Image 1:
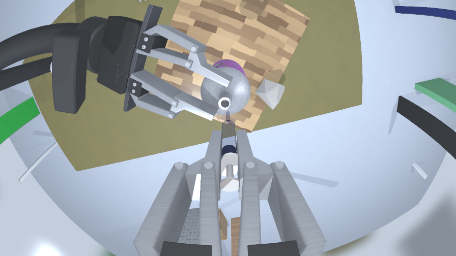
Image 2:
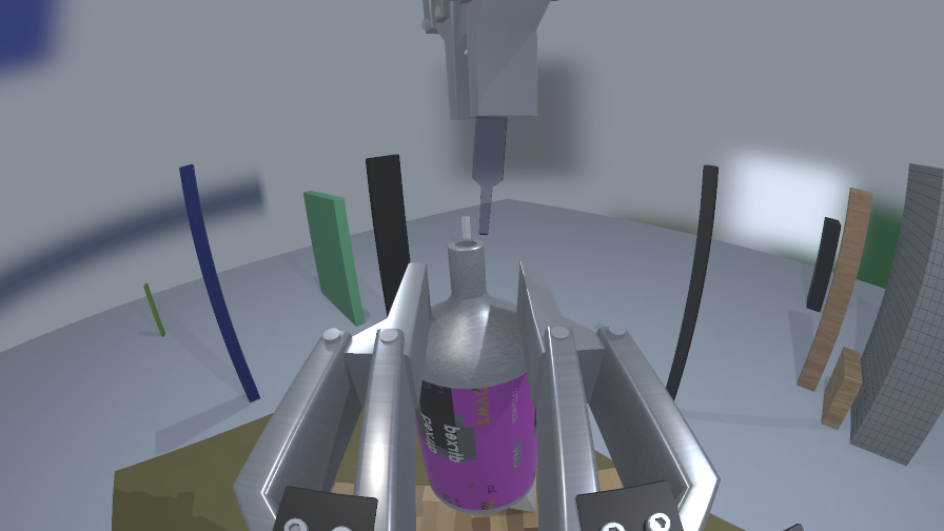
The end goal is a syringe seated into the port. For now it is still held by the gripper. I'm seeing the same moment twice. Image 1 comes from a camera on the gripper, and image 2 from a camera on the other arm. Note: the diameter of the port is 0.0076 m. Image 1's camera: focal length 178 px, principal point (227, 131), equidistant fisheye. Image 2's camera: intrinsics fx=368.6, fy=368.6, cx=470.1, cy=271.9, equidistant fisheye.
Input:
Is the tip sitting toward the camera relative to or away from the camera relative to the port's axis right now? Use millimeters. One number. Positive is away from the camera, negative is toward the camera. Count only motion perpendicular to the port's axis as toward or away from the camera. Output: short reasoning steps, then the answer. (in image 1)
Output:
Image 1: tip at (227, 112), port at (225, 103)
Image 2: tip at (483, 234), port at (465, 243)
Let g be the gap along the axis, d the offset away from image 1's camera, and s the offset to the right in image 1
s ≈ 2.7 mm
In image 1 it looks 7.9 mm out along the axis: 0.35 g + 0.94 d - 0.02 s = 7.9
In image 2 it looks 2.9 mm out along the axis: 0.96 g + 0.1 d + 0.28 s = 2.9
Solving: g = 1.4 mm, d = 7.9 mm
=> 7.9
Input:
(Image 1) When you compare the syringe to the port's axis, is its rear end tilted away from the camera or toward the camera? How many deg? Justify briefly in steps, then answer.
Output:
Tip at (227, 112)
50 mm back along its center line: (229, 151)
If it were straight, that would be at (227, 142)
The difference has a component of 8.9 px away from the camera
At about 1.23 px/mm, that's 8.9 / 1.23 = 7.2 mm
Its rear end leans asin(7.2 / 50) = 8° that way, so its tip points toward the camera
=> Away, 8°
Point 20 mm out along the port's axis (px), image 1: (224, 112)
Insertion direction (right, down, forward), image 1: [0.00, -0.49, 0.87]
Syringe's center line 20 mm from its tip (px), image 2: (487, 177)
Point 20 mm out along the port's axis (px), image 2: (461, 185)
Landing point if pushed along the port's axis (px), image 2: (483, 238)
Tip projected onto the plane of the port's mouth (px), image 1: (227, 111)
